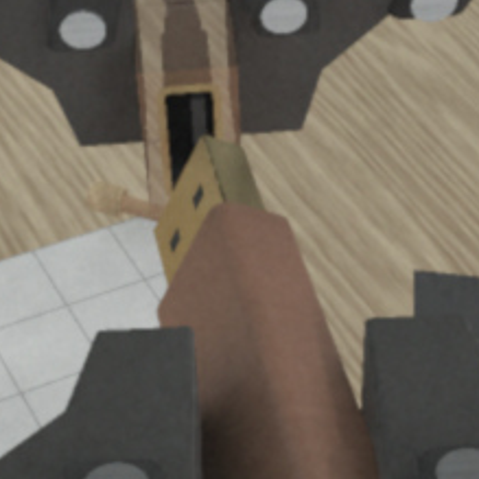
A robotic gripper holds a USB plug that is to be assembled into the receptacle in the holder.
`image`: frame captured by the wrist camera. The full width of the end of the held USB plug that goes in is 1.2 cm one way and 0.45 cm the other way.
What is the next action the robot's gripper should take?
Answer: Tilt the USB plug's tail end 7.6 degrees left, pivoting on its tip. Twist it 28.0 degrees counterclockwise, as seen from its tail end. Move the USB plug 2.9 mm to the far side. Then slide it straight in.
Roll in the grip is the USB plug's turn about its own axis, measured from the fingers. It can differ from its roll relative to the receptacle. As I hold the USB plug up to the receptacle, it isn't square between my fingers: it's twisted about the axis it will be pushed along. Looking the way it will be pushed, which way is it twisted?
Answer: Clockwise
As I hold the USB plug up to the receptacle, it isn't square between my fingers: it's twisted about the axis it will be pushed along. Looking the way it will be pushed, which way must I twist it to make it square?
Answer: Counterclockwise
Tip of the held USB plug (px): [197, 189]
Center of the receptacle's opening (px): [192, 143]
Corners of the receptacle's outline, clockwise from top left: [163, 93], [213, 90], [218, 190], [172, 193]
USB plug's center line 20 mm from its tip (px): [238, 324]
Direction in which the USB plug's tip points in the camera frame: [-0.18, -0.70, 0.69]
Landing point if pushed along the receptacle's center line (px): [191, 120]
